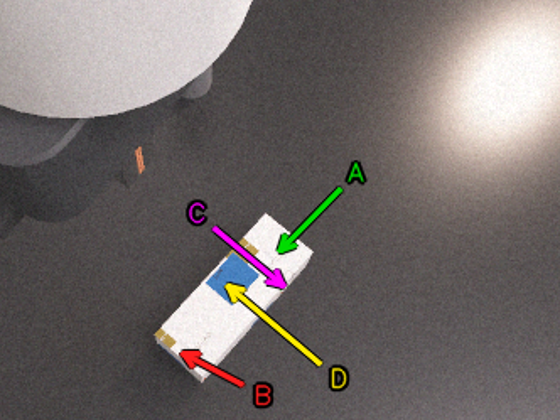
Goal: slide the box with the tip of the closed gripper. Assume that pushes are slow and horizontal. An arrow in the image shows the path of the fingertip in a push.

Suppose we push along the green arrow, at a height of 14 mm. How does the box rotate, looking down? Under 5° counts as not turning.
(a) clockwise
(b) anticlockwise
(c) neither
c
